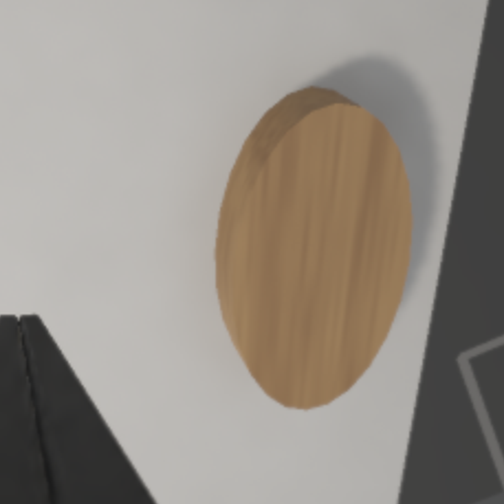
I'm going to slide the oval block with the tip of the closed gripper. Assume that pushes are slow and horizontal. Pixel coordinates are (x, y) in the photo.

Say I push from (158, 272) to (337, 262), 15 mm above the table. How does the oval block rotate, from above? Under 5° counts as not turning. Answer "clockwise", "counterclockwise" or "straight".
straight
